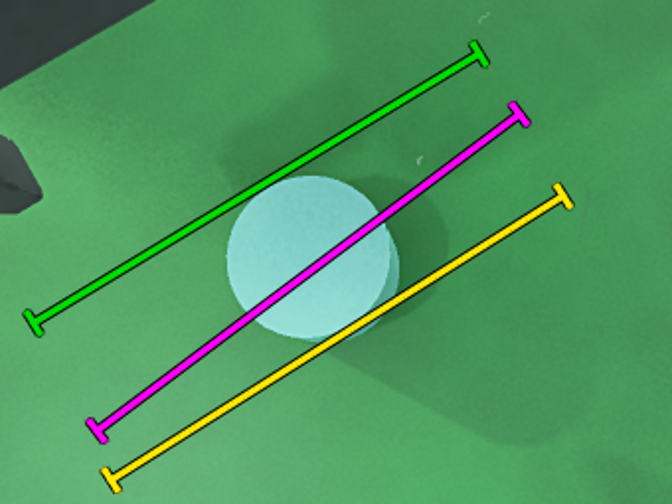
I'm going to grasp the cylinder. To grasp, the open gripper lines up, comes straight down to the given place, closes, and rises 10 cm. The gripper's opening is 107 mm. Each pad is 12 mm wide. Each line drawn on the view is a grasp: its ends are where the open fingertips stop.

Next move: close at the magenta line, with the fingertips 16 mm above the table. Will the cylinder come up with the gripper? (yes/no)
yes
